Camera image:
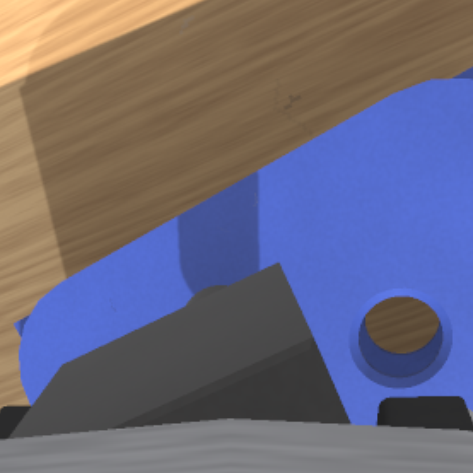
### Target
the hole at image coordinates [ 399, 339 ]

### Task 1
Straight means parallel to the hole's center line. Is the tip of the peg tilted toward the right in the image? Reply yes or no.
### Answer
no

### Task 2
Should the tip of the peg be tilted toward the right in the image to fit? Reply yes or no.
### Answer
yes

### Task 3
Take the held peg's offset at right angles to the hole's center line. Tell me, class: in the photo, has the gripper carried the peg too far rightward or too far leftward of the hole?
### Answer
It has carried it too far leftward.

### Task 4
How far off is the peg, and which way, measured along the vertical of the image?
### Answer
1.9 mm toward the top
